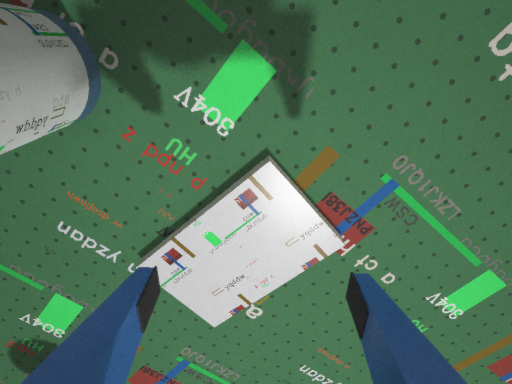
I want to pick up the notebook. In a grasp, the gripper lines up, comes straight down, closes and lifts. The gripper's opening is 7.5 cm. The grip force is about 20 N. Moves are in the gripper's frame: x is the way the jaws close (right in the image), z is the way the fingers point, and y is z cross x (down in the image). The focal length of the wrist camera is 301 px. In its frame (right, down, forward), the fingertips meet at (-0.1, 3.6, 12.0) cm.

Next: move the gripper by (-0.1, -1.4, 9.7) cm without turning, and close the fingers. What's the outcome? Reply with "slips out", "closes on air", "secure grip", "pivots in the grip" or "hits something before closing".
slips out

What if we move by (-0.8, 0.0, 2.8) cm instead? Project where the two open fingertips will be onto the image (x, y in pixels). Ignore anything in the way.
(159, 237) and (315, 241)

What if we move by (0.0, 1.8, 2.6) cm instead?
(178, 270) and (328, 275)

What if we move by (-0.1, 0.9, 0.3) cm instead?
(161, 289) and (340, 294)

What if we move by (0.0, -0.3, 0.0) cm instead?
(158, 273) and (349, 279)
